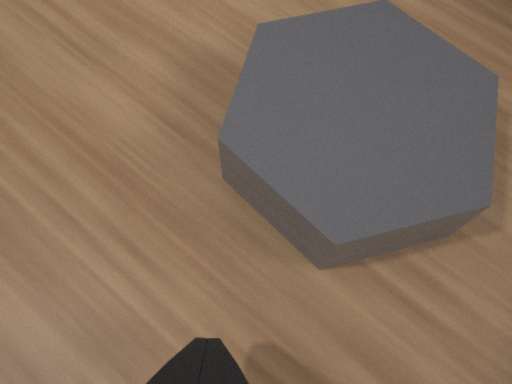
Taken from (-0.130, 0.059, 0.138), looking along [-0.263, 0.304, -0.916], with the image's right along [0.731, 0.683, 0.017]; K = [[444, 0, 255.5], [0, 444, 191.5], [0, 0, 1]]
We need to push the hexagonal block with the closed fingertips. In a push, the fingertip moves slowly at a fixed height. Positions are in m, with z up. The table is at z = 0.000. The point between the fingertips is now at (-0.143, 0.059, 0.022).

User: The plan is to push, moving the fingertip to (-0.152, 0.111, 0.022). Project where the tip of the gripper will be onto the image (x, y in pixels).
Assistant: (316, 186)

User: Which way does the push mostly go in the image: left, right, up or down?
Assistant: up

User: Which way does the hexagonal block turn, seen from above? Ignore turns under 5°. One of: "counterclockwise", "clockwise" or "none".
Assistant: none
